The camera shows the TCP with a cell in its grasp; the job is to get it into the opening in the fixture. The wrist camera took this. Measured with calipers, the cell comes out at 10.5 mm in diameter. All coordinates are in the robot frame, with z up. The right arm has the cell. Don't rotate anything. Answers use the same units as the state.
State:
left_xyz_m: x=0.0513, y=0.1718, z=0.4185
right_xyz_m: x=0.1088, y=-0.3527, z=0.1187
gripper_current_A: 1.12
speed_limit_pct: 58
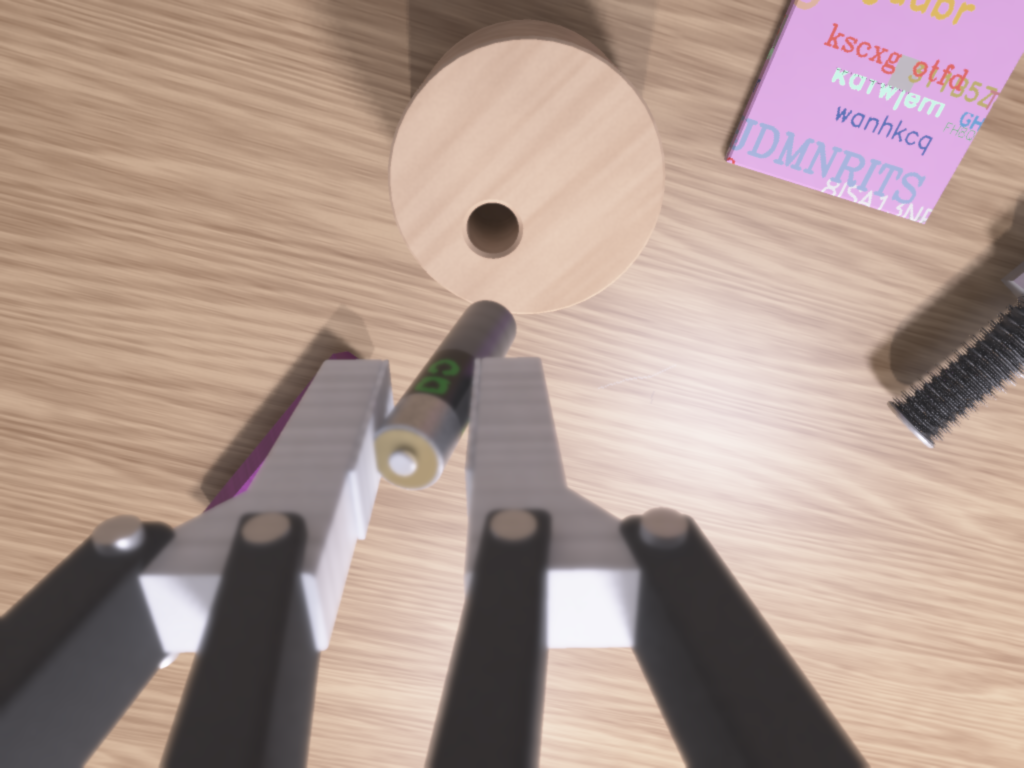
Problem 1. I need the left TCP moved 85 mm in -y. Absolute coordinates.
x=0.0513, y=0.0868, z=0.4185
